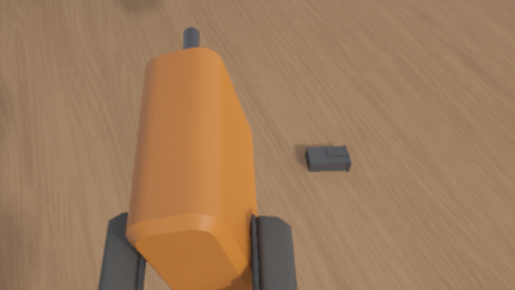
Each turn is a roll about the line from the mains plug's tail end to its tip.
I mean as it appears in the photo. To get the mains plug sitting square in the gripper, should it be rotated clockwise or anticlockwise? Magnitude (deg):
Clockwise, 19 degrees
